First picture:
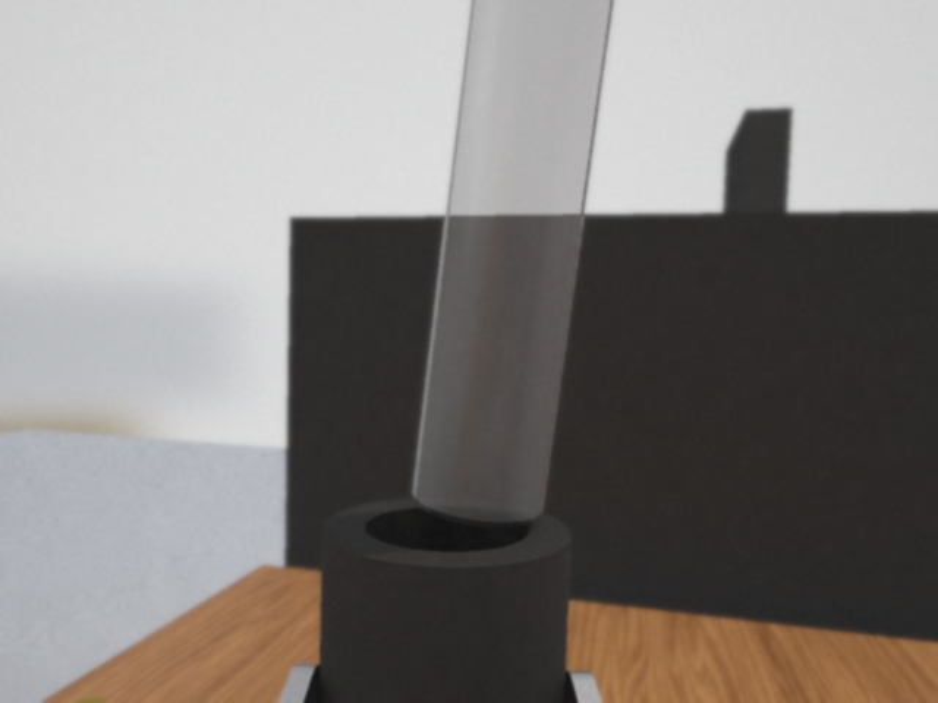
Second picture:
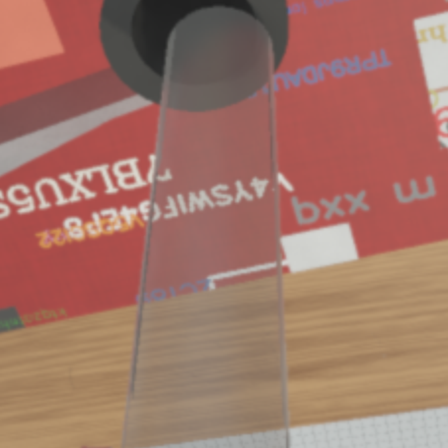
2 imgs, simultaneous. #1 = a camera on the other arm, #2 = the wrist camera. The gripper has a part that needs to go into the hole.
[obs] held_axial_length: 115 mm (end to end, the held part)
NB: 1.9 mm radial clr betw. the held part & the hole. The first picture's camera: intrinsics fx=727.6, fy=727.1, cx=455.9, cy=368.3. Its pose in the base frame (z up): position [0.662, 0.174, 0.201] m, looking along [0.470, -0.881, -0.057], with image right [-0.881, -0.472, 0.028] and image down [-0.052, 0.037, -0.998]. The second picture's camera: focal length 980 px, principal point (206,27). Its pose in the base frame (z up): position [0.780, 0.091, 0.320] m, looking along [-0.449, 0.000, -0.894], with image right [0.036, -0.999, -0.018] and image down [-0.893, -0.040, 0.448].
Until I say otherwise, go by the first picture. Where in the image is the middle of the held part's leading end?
(476,506)

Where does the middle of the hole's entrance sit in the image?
(446,526)

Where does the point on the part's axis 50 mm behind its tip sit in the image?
(526,120)

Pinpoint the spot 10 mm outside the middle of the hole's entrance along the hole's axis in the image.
(449,450)

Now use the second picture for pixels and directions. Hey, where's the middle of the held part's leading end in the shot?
(220,48)

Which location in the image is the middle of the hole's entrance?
(194,30)

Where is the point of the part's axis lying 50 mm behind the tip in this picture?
(211,277)

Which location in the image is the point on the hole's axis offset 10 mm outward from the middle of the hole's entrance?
(192,59)

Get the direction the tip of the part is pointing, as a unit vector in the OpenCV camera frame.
[0.03, -0.55, 0.84]

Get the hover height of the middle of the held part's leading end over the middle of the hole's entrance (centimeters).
0.20 cm

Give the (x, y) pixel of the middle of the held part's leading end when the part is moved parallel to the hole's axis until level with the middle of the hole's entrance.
(220,42)

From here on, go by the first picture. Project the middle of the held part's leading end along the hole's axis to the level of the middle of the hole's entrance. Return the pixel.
(476,521)

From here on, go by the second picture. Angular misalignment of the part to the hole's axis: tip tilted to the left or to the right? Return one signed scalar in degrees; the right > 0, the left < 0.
1

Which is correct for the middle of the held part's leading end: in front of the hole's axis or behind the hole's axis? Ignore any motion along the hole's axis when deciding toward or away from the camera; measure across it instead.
Behind

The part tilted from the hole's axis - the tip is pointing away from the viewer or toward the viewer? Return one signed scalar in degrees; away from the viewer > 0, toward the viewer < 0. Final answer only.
-6

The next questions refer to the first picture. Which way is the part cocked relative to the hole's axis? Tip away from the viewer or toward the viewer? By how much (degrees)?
Away, 3 deg

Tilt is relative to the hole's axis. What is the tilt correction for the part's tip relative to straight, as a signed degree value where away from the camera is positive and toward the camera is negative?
-3°
